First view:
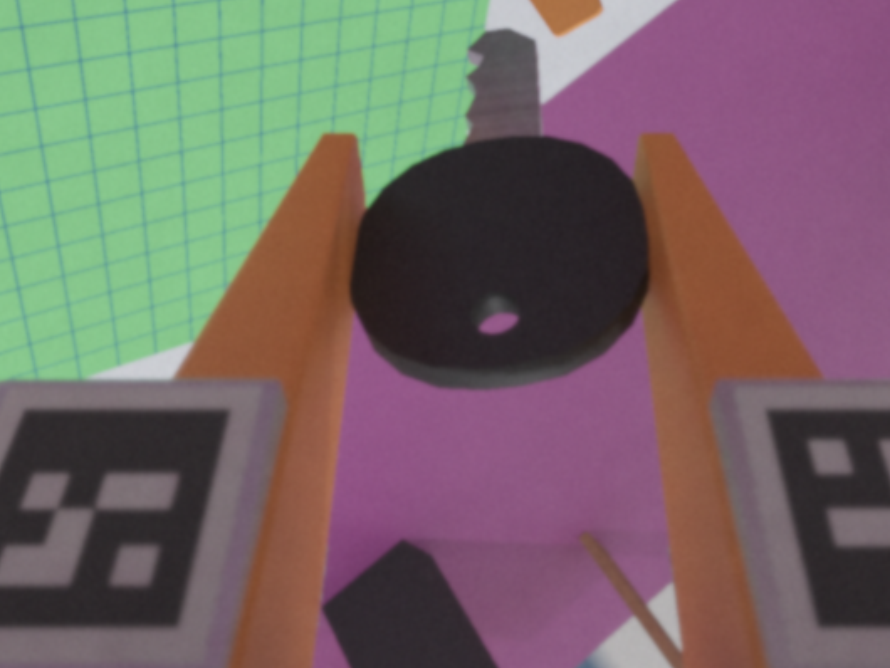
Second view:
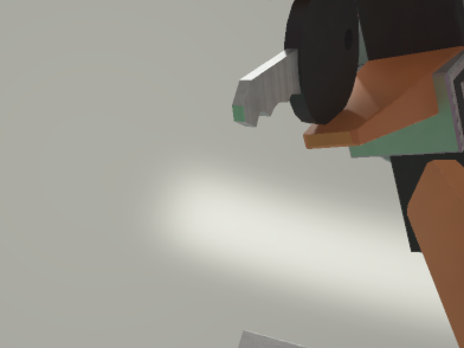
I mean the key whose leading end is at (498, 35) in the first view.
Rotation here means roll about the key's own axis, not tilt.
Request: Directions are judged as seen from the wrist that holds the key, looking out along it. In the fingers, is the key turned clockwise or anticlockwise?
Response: Anticlockwise
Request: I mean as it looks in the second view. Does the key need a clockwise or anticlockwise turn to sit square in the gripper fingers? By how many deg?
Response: Anticlockwise, 10.0°
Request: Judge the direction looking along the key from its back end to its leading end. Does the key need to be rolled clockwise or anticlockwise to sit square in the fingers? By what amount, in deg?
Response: Clockwise, 10.0°
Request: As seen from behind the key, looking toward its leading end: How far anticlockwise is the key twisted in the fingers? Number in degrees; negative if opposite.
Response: 10.0
